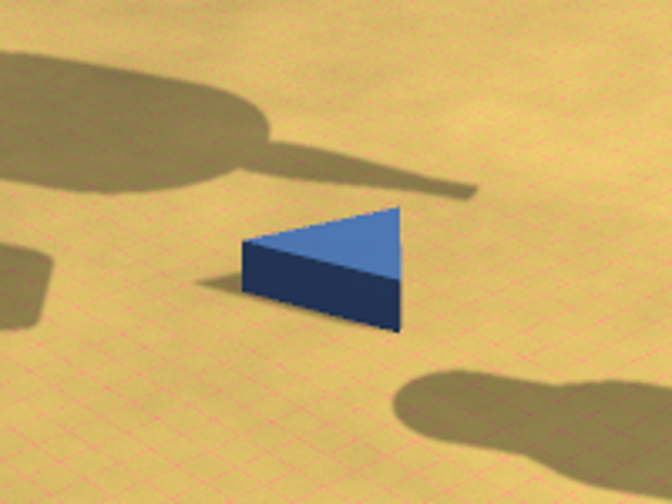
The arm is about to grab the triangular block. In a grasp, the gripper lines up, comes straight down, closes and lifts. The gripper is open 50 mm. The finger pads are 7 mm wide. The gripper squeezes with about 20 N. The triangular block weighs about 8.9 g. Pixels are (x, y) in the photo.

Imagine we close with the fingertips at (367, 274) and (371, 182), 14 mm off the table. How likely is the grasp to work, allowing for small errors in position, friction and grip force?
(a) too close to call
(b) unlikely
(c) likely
b
